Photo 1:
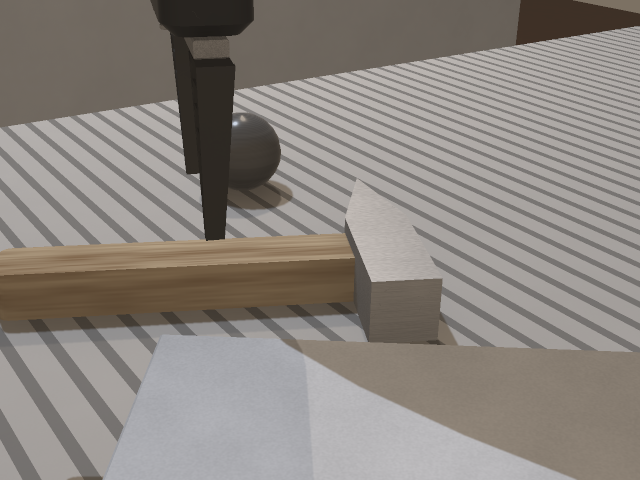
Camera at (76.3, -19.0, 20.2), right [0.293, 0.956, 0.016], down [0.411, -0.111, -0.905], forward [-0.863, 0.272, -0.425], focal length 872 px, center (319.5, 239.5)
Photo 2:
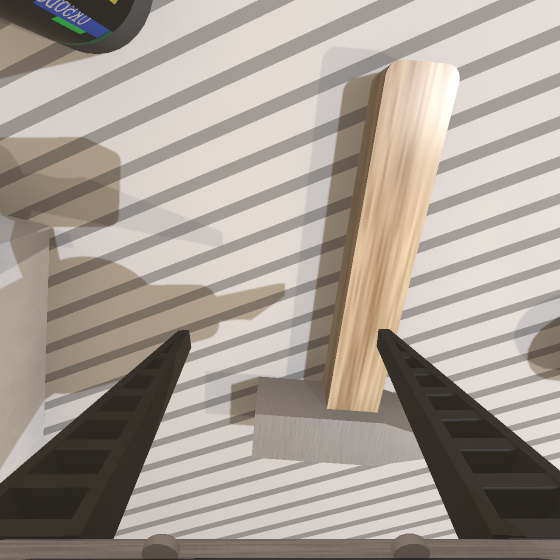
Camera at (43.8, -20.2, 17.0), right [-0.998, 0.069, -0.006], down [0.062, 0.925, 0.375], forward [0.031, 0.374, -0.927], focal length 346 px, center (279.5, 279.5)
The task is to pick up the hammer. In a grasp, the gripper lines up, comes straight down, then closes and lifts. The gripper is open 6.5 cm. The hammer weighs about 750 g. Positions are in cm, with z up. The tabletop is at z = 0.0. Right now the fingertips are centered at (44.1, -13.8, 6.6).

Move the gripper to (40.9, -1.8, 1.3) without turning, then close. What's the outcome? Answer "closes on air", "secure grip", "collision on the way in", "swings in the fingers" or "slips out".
closes on air

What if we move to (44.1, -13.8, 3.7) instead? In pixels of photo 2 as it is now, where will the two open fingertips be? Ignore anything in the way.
(207, 302) and (359, 301)

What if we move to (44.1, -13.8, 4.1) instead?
(206, 306) and (363, 305)

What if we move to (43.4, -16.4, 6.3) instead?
(201, 263) and (400, 261)

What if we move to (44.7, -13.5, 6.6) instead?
(176, 347) and (361, 346)

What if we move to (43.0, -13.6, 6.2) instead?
(224, 334) and (405, 333)

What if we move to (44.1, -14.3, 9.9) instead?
(155, 392) and (411, 391)

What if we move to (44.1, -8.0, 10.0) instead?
(194, 549) and (397, 549)
